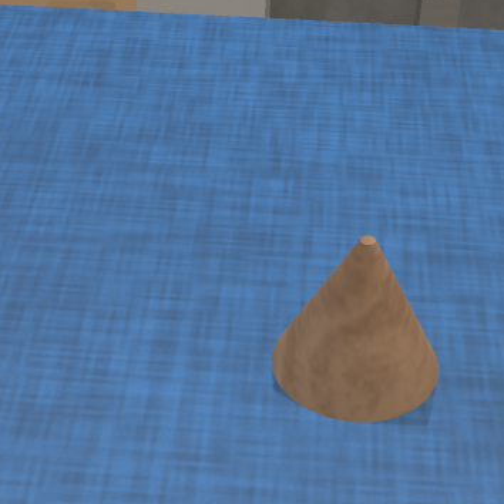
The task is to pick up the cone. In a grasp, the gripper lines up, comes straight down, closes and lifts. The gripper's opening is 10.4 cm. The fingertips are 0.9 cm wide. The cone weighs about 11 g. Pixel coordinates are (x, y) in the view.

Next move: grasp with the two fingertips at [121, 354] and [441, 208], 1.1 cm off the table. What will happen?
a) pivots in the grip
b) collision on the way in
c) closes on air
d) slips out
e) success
c
